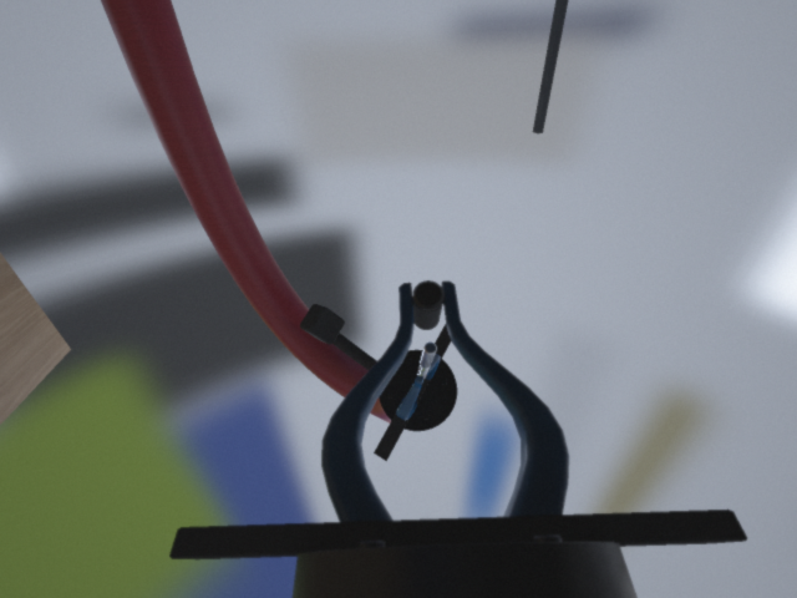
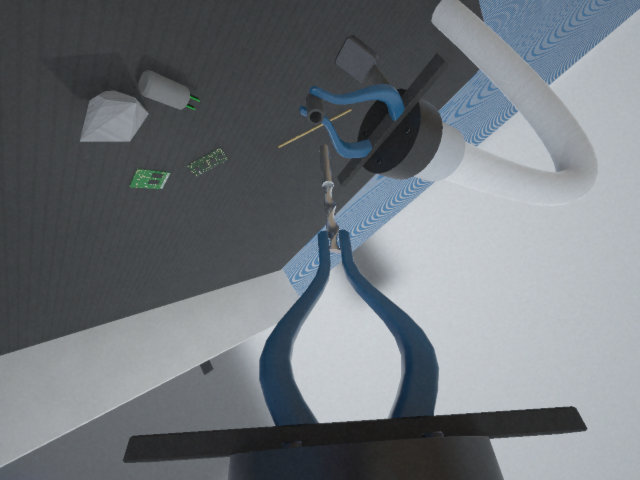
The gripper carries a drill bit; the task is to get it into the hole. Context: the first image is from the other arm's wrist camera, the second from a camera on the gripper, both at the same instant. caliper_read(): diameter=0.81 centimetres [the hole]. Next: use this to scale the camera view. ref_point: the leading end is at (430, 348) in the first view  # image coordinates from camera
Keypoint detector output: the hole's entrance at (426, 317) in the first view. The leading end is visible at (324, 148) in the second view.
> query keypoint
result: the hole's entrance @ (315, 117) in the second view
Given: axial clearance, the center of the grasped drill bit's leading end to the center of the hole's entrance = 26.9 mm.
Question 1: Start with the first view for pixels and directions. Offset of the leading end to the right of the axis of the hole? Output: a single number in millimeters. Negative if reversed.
4
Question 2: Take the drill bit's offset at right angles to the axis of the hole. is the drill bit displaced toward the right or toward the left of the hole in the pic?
toward the right
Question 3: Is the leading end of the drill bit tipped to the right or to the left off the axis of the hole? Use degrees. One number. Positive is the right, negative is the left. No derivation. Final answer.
2
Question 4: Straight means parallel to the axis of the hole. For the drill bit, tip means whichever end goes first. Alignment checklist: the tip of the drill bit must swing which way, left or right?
left
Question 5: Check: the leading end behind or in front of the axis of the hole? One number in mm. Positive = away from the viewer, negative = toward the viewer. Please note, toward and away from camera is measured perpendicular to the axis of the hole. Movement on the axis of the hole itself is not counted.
-5
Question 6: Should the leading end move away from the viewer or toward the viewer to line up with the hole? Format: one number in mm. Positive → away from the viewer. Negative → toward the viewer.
5
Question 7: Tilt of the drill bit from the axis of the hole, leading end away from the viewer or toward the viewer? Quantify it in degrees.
toward, 1°
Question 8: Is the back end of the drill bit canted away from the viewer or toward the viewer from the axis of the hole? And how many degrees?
away, 1°
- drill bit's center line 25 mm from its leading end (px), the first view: (426, 359)
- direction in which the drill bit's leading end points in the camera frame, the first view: [-0.01, -0.37, -0.93]
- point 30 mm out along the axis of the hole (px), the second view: (318, 144)
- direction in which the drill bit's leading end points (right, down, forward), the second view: [-0.05, -0.78, 0.62]
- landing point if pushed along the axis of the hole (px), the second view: (321, 124)
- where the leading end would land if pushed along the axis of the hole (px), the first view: (433, 330)
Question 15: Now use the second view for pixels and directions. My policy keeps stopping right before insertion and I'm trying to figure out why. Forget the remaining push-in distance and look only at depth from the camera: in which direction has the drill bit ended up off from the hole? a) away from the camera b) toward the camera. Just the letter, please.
a
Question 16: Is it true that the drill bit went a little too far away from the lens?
Yes
